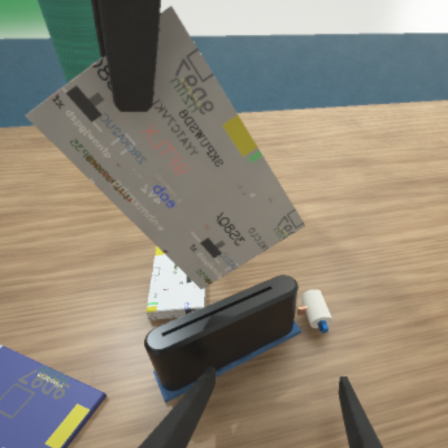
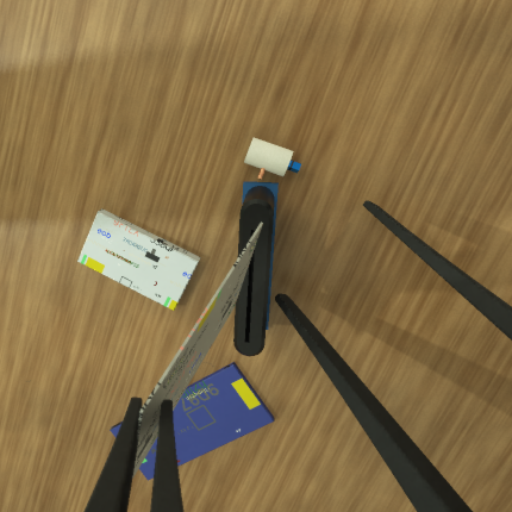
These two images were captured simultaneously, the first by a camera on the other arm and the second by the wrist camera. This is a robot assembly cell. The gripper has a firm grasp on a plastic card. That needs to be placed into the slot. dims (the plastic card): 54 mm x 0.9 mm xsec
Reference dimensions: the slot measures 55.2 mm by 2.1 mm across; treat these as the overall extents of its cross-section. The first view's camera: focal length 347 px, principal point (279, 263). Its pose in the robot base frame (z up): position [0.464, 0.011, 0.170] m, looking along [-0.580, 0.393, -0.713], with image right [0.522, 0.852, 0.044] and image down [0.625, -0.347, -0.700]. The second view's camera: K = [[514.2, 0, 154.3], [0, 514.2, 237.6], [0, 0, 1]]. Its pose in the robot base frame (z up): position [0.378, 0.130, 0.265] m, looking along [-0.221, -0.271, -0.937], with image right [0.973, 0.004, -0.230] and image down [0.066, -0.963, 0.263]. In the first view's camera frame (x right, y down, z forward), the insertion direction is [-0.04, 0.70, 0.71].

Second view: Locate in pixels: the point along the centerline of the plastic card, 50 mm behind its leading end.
(190, 360)
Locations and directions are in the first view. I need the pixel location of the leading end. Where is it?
(252, 258)
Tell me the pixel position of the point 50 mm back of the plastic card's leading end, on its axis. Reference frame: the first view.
(177, 164)
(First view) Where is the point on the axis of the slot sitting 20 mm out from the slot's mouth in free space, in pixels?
(216, 280)
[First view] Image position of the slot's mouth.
(220, 309)
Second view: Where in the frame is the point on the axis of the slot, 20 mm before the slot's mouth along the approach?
(247, 304)
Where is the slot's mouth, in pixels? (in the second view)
(250, 288)
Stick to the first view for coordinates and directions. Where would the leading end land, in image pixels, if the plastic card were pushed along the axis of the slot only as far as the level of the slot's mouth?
(252, 293)
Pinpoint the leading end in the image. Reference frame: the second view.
(246, 268)
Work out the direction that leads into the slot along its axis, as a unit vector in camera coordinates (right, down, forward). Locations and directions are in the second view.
[0.23, -0.26, 0.94]
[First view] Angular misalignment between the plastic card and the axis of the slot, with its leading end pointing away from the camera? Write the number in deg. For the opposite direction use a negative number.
-8
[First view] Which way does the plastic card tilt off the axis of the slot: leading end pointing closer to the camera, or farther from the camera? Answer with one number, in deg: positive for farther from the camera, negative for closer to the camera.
-8
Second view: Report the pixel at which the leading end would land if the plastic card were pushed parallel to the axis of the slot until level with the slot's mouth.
(249, 251)
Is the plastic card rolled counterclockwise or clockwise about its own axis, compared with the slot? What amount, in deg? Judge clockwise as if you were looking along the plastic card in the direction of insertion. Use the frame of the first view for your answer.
clockwise, 16 deg
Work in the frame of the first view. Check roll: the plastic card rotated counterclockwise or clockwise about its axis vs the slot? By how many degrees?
clockwise, 16 deg
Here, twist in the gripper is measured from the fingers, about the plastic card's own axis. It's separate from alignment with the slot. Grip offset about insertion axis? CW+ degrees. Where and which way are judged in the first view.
+5°
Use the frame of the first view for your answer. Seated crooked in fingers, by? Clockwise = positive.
+5°
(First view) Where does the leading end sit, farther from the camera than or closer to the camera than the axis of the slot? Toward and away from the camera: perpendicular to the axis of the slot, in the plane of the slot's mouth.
farther
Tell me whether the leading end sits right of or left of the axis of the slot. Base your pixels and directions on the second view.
left
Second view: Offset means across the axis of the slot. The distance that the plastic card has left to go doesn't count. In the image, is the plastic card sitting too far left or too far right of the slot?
Left
